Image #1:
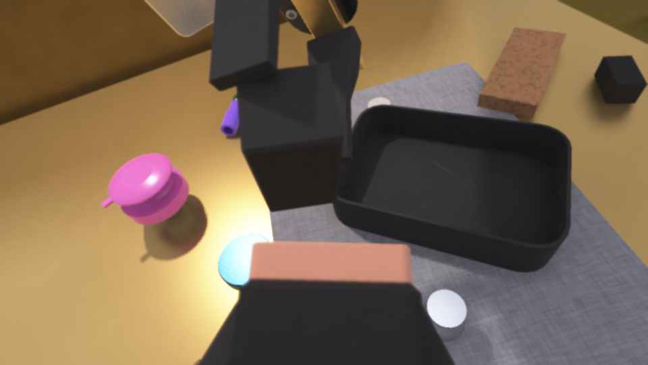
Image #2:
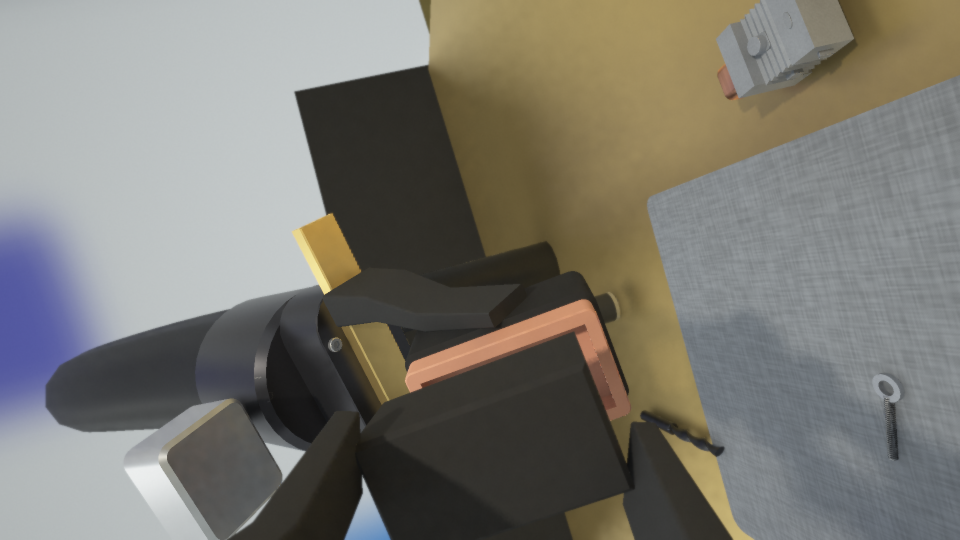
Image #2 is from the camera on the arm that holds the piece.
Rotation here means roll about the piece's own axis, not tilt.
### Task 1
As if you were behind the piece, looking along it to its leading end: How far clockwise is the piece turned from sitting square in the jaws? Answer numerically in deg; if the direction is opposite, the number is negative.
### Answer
-24
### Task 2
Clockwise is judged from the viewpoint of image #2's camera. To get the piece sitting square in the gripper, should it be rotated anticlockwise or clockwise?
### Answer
Clockwise
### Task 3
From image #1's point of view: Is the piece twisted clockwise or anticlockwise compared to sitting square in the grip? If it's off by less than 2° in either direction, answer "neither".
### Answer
Clockwise
